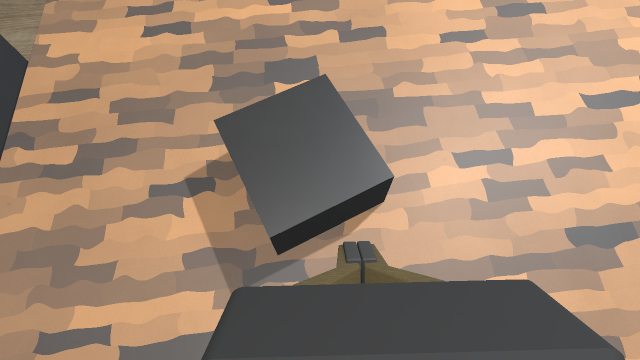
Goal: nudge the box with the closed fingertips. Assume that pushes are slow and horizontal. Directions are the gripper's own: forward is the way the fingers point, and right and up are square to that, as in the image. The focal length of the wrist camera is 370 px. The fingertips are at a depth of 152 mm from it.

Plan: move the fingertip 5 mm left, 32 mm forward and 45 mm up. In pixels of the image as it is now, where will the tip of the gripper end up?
(338, 153)

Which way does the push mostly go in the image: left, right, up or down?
up

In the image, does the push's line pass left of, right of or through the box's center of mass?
Right of it

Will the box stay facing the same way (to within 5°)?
No.
